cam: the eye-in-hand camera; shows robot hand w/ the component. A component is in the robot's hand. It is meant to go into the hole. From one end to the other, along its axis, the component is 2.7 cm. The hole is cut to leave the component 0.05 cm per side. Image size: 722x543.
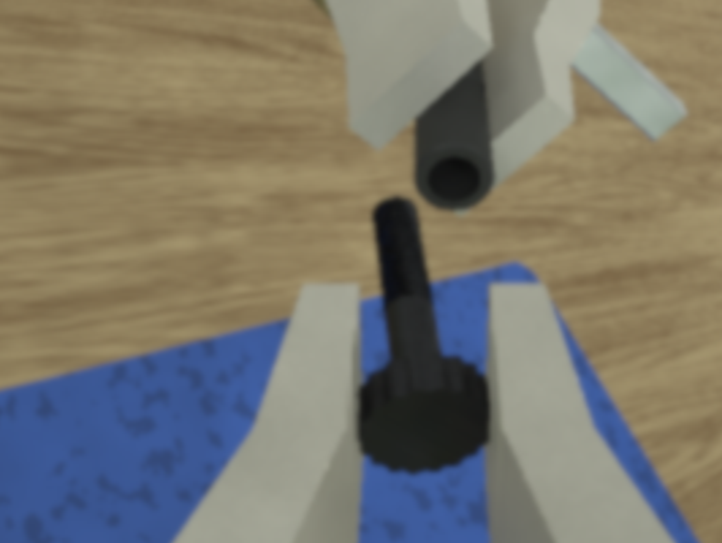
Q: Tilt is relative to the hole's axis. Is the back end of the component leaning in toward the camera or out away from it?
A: away
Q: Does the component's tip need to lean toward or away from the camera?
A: It needs to lean away from the camera.
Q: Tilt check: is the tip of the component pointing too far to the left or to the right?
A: left
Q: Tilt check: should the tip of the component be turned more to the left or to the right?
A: right
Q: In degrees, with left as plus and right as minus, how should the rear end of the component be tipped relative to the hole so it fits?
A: +7°
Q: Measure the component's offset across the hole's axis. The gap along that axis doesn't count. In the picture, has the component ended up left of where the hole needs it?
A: Yes
